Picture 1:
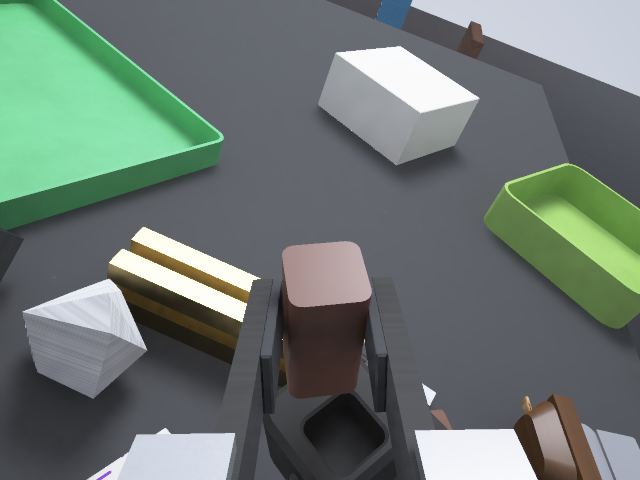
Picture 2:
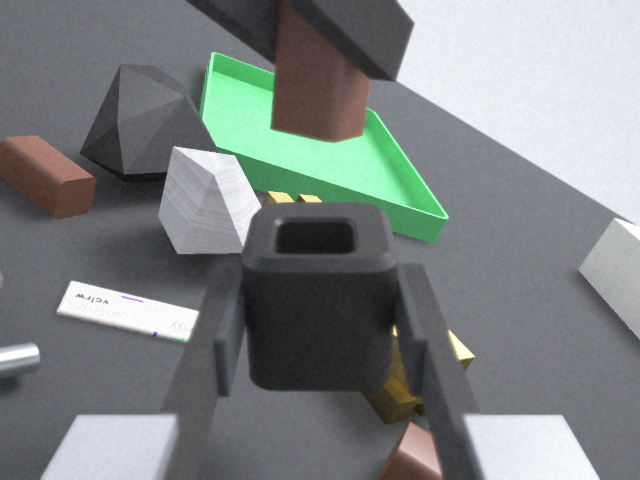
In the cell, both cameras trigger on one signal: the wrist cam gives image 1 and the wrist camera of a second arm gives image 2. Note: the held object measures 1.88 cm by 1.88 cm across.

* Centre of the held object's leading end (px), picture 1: (319, 365)
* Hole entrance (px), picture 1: (344, 430)
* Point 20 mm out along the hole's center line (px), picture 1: (347, 405)
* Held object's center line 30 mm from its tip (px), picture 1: (324, 297)
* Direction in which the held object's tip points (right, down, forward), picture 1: [-0.04, 0.70, 0.71]
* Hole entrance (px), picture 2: (314, 234)
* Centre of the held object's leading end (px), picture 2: (317, 131)
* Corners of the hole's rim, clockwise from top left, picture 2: (277, 218), (352, 218), (356, 252), (272, 252)
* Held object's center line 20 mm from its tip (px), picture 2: (326, 47)
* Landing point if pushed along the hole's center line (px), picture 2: (317, 213)
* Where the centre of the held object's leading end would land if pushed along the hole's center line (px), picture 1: (318, 396)
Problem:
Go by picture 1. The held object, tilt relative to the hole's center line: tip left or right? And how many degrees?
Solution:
Left, 1°
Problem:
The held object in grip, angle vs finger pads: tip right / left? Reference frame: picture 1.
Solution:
Left
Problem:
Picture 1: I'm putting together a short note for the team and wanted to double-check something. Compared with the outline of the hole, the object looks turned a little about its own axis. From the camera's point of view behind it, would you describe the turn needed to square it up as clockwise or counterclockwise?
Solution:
Counterclockwise
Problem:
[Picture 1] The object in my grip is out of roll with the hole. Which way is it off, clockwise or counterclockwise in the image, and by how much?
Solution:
Clockwise, by 30°.
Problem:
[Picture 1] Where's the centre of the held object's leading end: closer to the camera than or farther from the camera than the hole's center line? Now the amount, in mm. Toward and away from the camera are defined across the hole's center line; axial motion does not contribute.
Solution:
Farther, 10.0 mm
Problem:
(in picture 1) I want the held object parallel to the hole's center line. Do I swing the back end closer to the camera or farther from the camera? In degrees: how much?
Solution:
Closer, 8°
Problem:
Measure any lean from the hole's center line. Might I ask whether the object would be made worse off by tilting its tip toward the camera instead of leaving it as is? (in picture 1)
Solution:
Yes
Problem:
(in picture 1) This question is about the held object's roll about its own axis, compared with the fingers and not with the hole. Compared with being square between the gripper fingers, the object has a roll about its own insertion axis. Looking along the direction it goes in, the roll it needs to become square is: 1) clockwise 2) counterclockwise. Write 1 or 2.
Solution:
1
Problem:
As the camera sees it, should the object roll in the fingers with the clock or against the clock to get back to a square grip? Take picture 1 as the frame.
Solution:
with the clock
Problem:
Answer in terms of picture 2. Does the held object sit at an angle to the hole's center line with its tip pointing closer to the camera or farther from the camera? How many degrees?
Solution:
Closer, 5°
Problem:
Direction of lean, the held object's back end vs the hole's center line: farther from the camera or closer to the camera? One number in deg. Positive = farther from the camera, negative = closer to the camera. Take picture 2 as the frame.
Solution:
5
